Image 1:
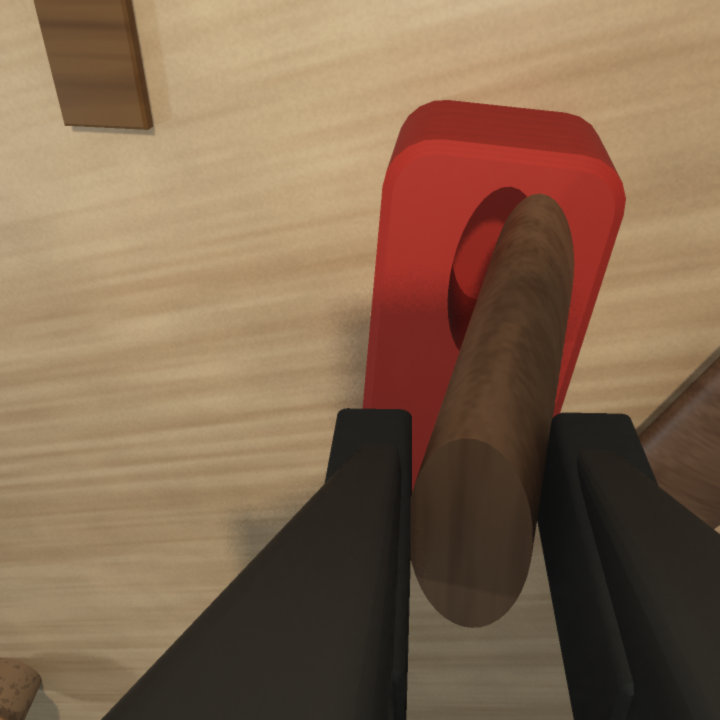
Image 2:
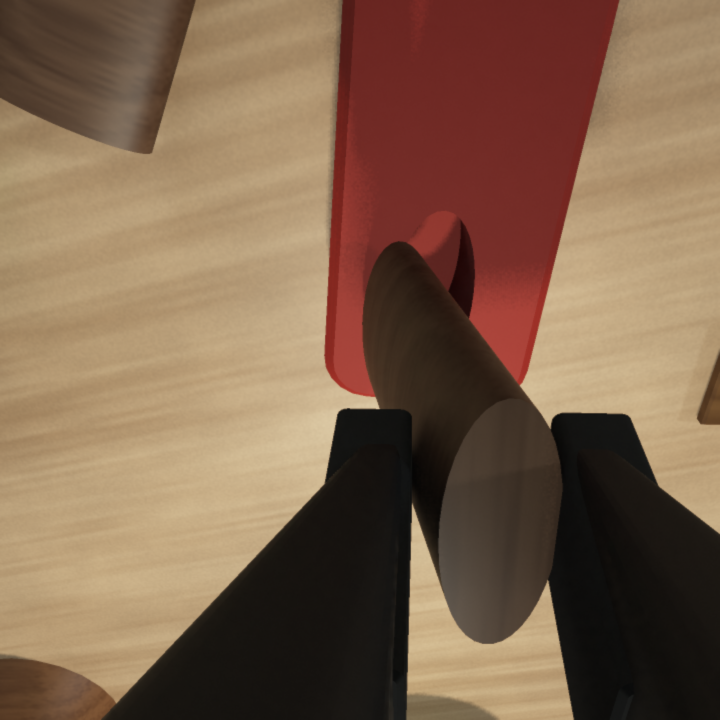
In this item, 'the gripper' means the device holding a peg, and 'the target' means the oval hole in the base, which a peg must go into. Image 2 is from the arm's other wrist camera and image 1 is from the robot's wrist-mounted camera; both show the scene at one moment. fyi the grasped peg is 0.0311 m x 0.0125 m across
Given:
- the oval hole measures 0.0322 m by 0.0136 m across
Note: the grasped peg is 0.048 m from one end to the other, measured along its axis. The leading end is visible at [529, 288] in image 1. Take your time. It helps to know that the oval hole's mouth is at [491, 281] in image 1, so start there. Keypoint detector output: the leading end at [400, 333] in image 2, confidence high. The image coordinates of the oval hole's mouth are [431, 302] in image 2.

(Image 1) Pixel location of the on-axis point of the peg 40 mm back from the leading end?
[482, 485]
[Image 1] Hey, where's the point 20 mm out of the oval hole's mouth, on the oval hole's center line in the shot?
[493, 349]
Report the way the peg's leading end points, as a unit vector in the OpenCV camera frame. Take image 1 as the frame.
[0.32, -0.62, 0.72]
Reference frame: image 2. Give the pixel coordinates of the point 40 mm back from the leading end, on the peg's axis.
[475, 484]
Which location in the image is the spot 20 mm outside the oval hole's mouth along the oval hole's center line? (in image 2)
[441, 366]
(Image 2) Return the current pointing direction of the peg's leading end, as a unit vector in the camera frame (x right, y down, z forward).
[-0.15, -0.45, 0.88]
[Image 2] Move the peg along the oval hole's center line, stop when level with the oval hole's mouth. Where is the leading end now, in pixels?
[399, 315]
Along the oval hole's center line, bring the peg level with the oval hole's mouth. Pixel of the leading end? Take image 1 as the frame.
[527, 269]
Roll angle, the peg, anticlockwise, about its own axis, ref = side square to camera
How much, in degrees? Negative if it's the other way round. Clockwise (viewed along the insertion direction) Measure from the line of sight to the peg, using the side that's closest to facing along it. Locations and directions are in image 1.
6
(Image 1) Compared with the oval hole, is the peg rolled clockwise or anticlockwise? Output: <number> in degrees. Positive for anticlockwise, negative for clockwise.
6
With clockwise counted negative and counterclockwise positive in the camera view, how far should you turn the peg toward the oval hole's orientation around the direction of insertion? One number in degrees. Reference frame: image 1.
-6°
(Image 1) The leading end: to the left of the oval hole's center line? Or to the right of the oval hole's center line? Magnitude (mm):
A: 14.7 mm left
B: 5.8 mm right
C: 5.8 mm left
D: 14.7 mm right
B
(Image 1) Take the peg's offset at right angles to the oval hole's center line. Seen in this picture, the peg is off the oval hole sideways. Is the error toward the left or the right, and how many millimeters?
Toward the right, 5.8 mm
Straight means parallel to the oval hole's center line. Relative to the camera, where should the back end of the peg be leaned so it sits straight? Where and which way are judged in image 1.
Toward the camera
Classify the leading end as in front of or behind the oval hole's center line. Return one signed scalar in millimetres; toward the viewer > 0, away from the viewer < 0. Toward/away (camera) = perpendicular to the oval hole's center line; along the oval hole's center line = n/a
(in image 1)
1.4
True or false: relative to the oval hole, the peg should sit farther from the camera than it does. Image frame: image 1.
True
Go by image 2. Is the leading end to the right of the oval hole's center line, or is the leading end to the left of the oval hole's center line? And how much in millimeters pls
left, 5.7 mm
